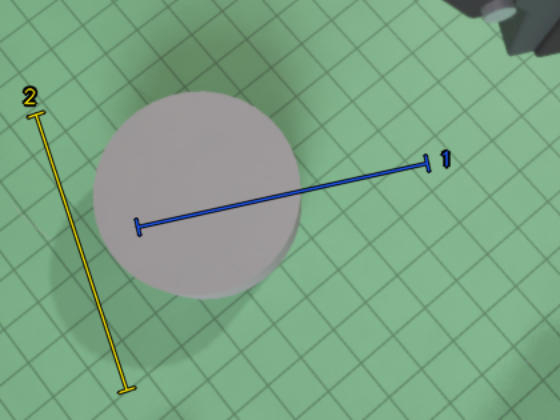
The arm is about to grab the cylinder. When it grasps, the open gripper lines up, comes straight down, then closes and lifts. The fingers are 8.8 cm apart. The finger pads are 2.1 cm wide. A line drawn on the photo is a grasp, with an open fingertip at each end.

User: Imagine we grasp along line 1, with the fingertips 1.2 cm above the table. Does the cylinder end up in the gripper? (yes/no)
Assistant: no
